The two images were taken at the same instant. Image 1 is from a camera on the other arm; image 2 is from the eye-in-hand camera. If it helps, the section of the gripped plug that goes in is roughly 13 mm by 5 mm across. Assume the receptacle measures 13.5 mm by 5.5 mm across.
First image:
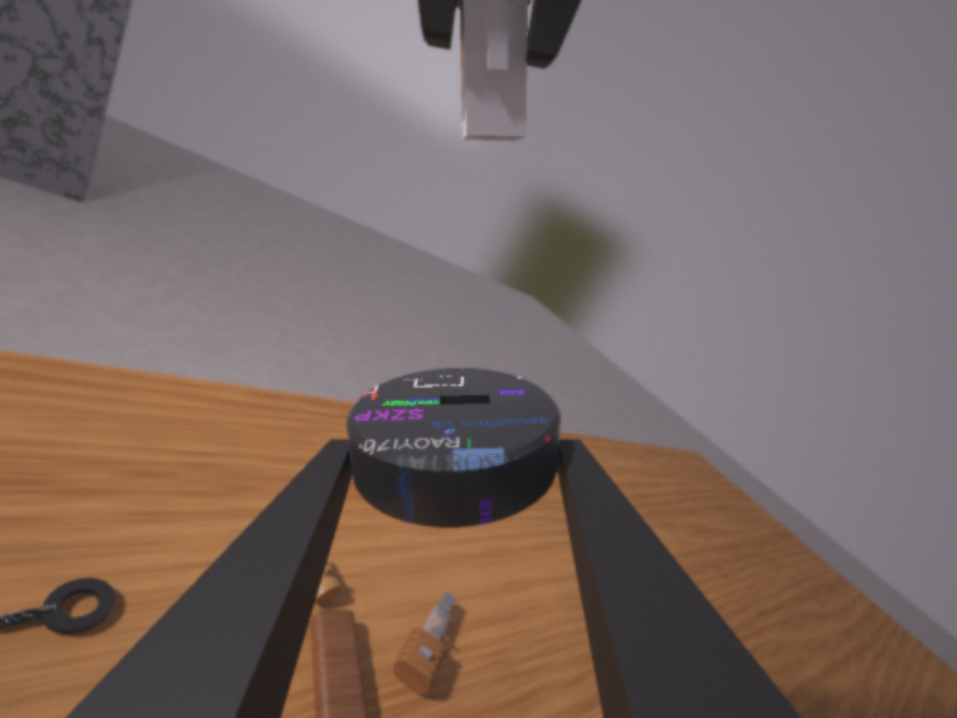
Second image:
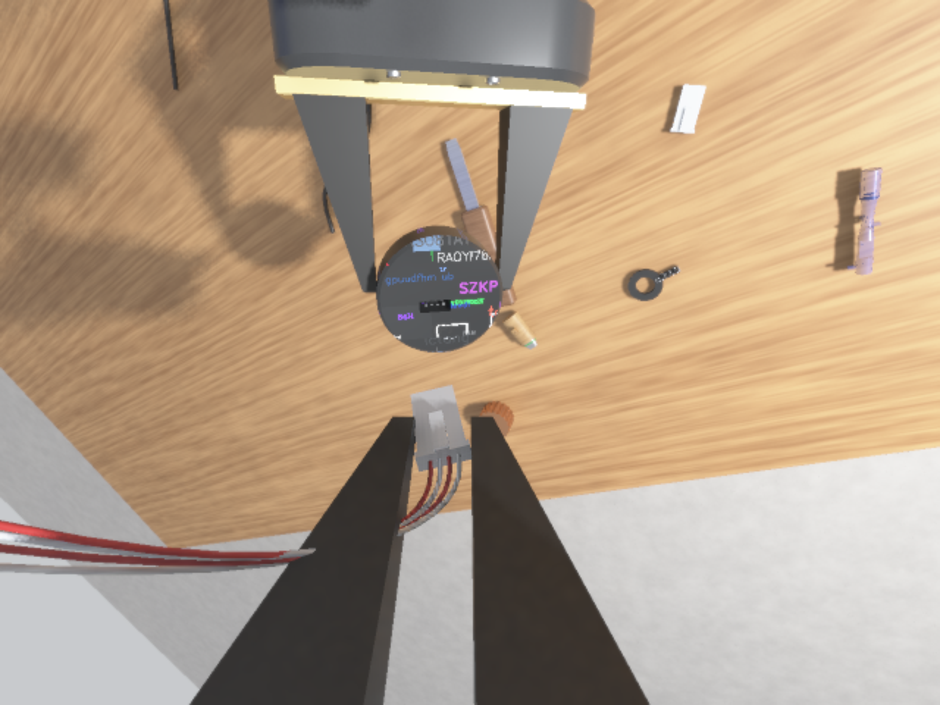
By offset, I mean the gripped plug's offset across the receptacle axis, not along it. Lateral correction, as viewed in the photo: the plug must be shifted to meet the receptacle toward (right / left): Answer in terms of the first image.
Left
